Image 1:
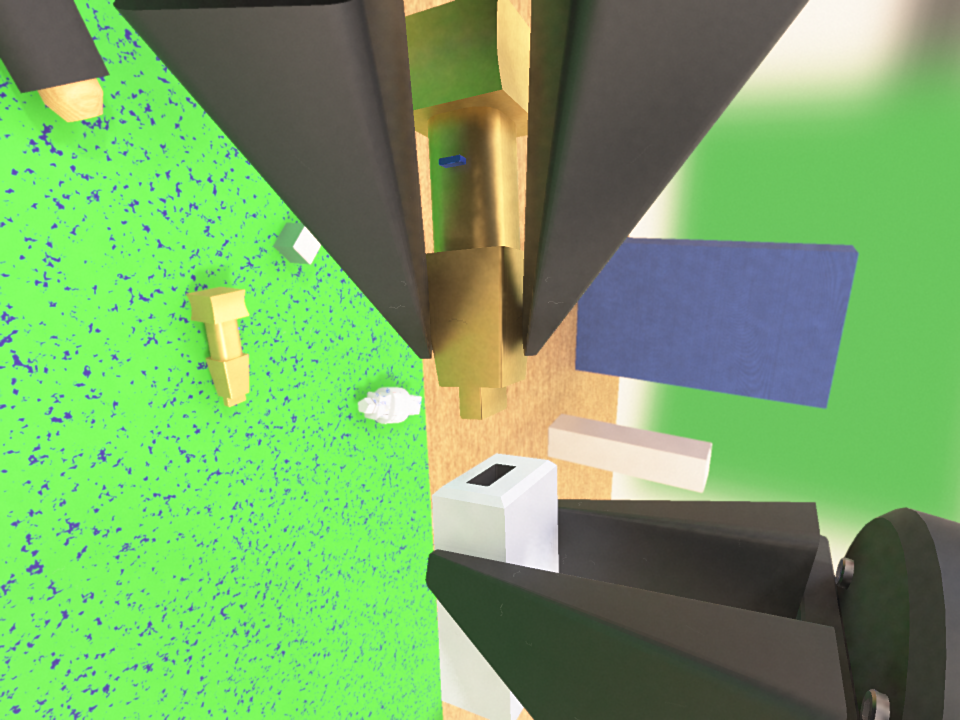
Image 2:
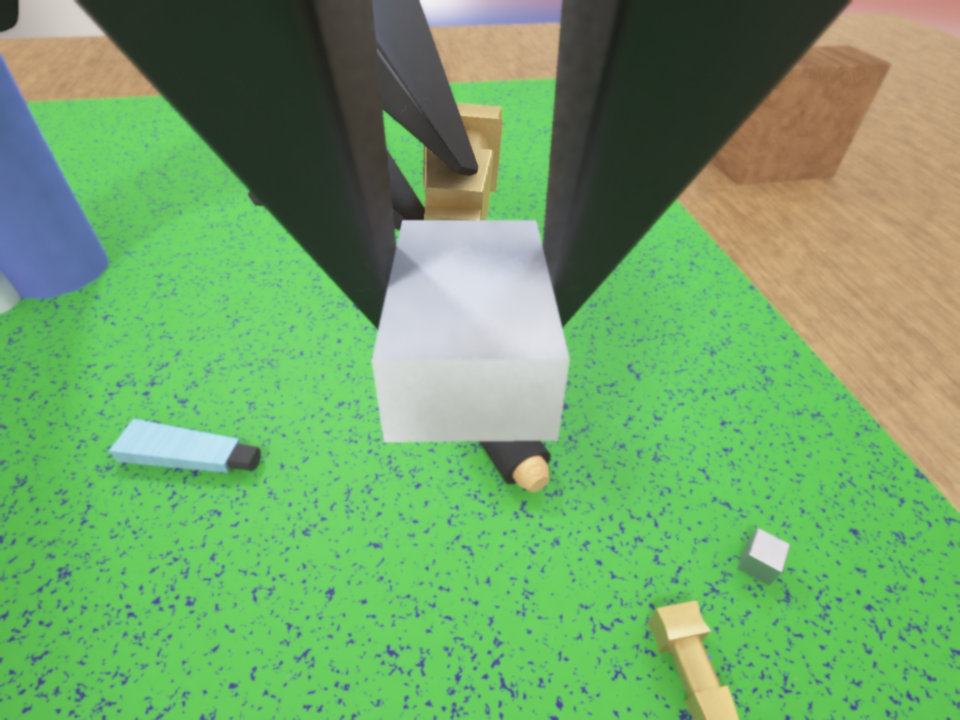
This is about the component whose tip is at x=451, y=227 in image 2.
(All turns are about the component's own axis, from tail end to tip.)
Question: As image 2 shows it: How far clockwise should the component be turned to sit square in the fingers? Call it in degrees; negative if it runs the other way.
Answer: 25

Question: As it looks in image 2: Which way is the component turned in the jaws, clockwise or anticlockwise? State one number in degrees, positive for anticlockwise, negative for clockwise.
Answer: 25

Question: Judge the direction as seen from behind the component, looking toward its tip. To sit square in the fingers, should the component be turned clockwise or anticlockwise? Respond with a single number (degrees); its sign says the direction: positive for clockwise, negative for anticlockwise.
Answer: -25

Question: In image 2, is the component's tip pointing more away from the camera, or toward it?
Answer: Toward

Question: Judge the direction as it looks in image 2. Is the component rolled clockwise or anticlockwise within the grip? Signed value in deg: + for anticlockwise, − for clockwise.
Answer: 25
